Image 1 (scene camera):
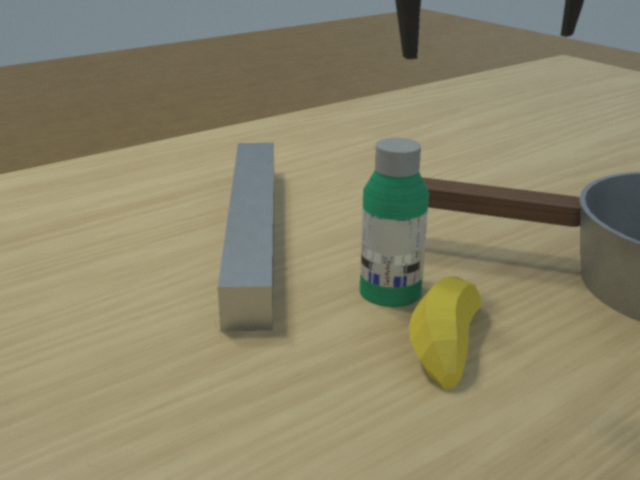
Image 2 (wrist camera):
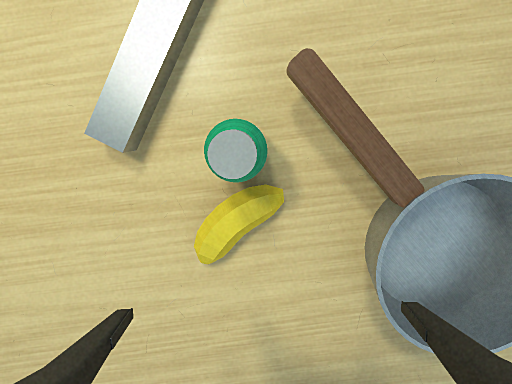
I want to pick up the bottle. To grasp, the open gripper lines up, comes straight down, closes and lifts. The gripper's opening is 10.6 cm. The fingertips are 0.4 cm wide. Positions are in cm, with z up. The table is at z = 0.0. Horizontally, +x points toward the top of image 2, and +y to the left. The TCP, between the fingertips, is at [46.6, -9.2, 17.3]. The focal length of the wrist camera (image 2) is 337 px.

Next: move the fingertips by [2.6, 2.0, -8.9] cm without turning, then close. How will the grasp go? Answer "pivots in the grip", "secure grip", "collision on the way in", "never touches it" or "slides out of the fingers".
never touches it

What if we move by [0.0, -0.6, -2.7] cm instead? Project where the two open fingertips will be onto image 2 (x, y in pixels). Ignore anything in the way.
[165, 282] and [389, 276]

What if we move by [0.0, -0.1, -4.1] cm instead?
[164, 269] and [369, 264]

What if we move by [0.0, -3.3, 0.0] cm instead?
[217, 312] and [485, 306]

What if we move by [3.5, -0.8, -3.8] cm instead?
[172, 206] and [389, 200]

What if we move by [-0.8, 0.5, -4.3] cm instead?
[153, 283] and [355, 278]

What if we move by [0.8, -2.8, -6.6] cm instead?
[221, 239] and [403, 234]

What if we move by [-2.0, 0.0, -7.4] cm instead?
[178, 278] and [348, 274]
